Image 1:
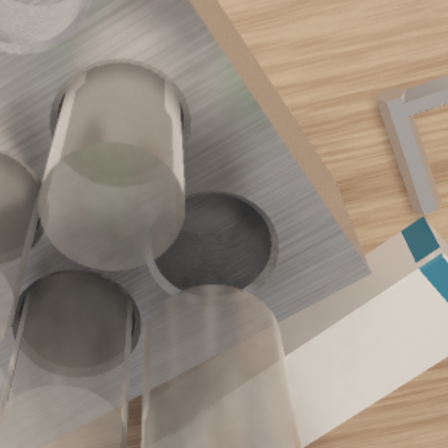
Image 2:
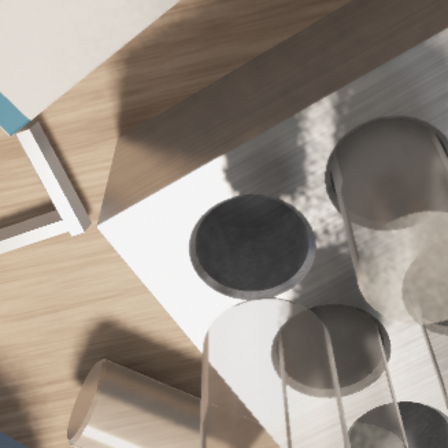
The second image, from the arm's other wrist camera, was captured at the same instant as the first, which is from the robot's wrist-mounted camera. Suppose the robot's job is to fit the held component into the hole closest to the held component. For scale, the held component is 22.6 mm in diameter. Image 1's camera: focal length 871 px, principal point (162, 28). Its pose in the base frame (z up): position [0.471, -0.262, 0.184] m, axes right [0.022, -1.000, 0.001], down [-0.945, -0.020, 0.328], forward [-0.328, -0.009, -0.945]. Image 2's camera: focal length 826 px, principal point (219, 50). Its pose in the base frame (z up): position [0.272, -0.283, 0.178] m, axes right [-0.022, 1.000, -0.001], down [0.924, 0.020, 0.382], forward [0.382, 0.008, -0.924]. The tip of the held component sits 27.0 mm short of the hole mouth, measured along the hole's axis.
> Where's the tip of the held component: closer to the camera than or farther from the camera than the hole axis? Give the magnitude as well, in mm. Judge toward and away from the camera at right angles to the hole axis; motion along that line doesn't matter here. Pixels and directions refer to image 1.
Closer, 1.2 mm
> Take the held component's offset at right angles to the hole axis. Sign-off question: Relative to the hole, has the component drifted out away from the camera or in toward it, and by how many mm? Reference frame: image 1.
In toward the camera, 1.2 mm
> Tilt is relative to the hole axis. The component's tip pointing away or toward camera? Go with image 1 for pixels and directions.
toward
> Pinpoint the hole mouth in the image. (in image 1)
(212, 250)
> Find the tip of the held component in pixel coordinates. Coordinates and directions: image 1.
(211, 337)
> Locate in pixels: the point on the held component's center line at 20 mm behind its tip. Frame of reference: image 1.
(219, 431)
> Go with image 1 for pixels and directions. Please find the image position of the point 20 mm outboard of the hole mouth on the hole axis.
(218, 315)
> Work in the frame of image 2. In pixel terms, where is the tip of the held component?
(266, 346)
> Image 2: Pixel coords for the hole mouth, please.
(252, 248)
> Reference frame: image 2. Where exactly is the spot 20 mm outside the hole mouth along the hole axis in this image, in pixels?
(256, 314)
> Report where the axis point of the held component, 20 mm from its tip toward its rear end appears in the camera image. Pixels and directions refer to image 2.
(273, 437)
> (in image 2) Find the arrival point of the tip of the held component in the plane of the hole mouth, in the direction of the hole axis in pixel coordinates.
(259, 253)
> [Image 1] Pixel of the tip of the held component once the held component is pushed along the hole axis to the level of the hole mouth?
(204, 245)
